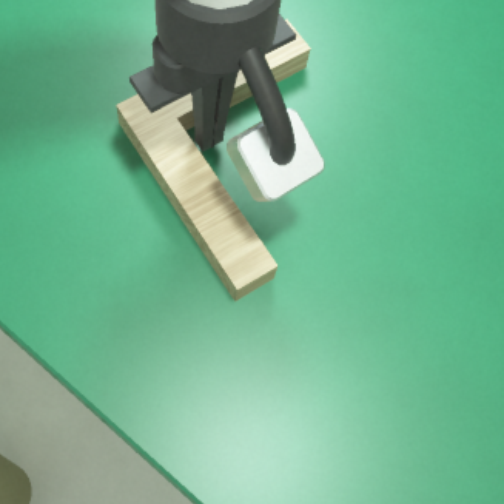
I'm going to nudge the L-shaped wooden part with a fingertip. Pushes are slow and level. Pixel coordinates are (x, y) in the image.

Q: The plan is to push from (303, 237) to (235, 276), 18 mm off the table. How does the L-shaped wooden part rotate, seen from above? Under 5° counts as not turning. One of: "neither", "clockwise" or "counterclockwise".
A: clockwise

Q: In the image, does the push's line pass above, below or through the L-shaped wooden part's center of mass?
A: Below it

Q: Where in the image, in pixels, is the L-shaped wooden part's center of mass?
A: (210, 139)

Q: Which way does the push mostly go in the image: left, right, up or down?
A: left
